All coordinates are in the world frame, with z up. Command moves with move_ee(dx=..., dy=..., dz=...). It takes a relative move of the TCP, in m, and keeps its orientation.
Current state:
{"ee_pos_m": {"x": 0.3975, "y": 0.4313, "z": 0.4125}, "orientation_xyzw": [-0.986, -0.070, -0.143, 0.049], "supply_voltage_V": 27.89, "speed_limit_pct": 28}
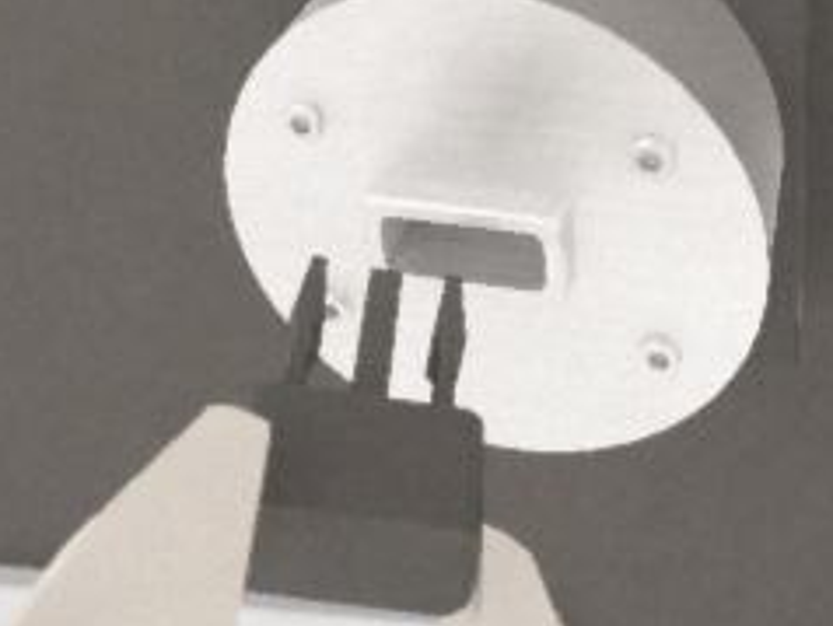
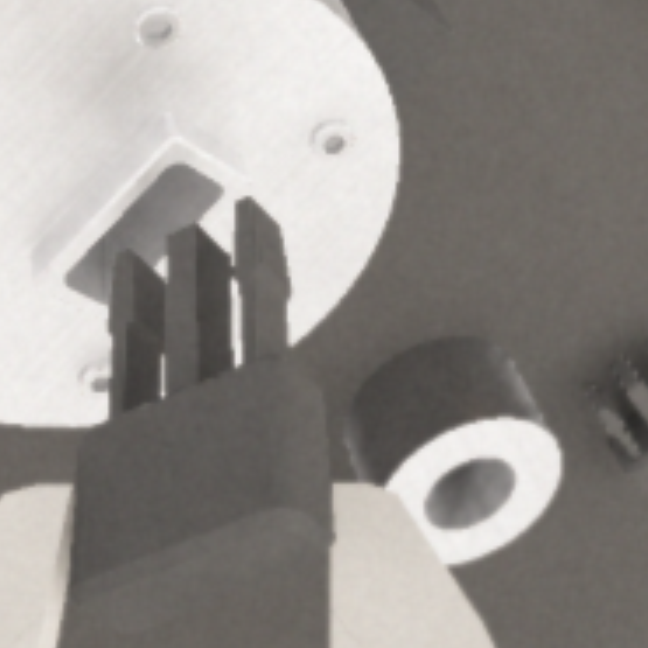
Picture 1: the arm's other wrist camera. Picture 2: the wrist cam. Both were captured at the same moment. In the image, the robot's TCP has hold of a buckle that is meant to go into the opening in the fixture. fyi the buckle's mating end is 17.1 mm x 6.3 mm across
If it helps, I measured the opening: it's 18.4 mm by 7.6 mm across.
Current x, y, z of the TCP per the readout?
{"x": 0.3975, "y": 0.4313, "z": 0.4125}
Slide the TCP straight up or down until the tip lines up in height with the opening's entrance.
move_ee(dx=0.0000, dy=0.0000, dz=-0.0071)
